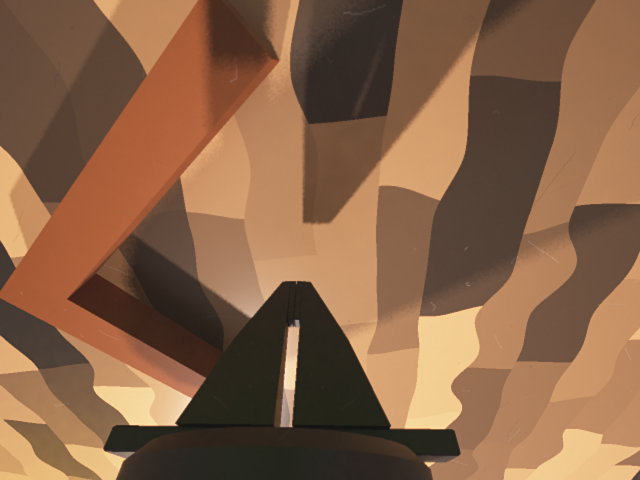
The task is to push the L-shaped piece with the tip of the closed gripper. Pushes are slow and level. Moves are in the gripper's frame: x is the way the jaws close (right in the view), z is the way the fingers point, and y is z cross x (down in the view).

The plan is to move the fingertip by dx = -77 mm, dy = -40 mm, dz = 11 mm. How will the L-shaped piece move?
It slides, and turns counterclockwise by about 15° (seen from above).
